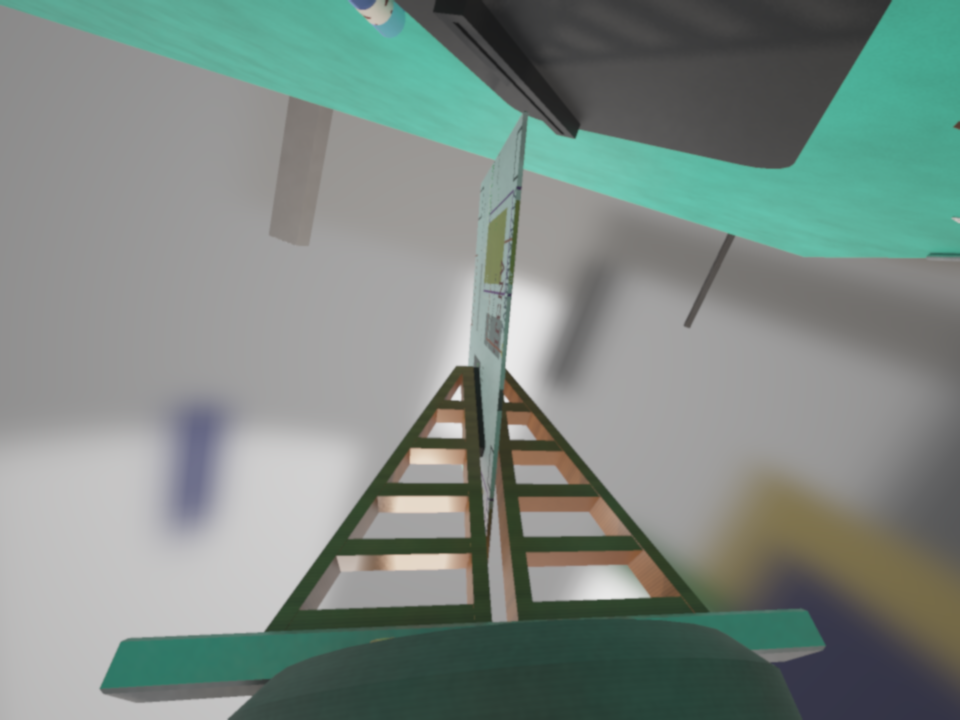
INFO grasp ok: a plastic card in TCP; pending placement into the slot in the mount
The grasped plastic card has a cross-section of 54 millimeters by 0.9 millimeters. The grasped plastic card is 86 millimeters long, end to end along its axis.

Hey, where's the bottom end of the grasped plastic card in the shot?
(498, 157)
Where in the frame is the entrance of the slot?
(523, 93)
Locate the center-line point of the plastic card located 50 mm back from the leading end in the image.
(481, 370)
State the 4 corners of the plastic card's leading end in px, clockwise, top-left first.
(521, 113), (526, 114), (484, 182), (481, 182)
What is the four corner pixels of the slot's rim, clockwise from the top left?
(455, 25), (462, 26), (564, 133), (559, 132)
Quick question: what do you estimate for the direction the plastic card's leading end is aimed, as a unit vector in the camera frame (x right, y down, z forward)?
[0.08, -0.98, -0.17]
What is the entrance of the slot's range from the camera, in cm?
10.8 cm
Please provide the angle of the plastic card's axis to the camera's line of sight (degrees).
74 degrees
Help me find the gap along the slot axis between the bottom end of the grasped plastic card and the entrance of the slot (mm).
13.4 mm
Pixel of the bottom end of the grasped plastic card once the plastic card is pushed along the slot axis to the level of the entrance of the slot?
(517, 92)
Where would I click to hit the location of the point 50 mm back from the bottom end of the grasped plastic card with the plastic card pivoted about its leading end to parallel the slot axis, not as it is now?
(438, 354)
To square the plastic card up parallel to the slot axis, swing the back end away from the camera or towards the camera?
Away
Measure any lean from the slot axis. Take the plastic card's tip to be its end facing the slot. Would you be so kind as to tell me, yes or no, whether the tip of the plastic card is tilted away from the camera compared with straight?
Yes
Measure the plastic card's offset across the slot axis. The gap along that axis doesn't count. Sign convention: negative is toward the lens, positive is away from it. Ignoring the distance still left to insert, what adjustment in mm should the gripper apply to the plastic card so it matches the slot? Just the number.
-1.5
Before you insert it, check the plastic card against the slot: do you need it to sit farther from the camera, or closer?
Closer
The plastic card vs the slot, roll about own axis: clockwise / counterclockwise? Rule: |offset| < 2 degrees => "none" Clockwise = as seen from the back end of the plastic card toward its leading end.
Clockwise
